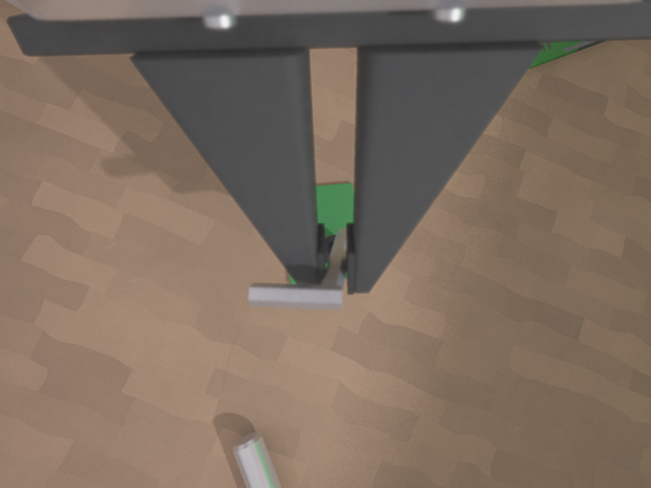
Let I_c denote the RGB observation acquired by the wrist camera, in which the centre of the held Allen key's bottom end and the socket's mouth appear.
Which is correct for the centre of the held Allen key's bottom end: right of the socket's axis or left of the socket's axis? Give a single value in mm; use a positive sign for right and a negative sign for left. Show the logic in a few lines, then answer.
Tip at (344, 234), socket at (335, 248)
Gap along the axis ≈ 4.6 mm
Pushed straight in, it lands at (342, 236)
Its miss has a component of 7.3 px right
Scale that way ≈ 2.56 px/mm
Offset = 7.3 / 2.56 = 2.9 mm
=> 2.9

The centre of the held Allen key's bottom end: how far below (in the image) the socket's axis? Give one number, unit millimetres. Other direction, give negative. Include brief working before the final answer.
Tip at (344, 234), socket at (335, 248)
Gap along the axis ≈ 4.6 mm
Pushed straight in, it lands at (342, 236)
Its miss has a component of 12.5 px up in the image
Scale that way ≈ 2.55 px/mm
Offset = 12.5 / 2.55 = 4.9 mm
=> -4.9

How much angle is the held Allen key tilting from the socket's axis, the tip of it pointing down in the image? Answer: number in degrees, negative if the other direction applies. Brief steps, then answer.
Tip at (344, 234)
50 mm back along its center line: (331, 290)
If it were straight, that would be at (373, 201)
The difference has a component of 86.4 px down in the image
At about 4.07 px/mm, that's 86.4 / 4.07 = 21.2 mm
Its rear end leans asin(21.2 / 50) = 25° that way, so its tip points up in the image
=> -25

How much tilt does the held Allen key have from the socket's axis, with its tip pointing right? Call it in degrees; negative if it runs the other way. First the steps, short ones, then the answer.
Tip at (344, 234)
50 mm back along its center line: (331, 290)
If it were straight, that would be at (373, 201)
The difference has a component of 39.4 px left
At about 4.06 px/mm, that's 39.4 / 4.06 = 9.7 mm
Its rear end leans asin(9.7 / 50) = 11° that way, so its tip points right
=> 11
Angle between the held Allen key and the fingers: 68°
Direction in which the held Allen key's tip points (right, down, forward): [0.11, -0.30, 0.95]
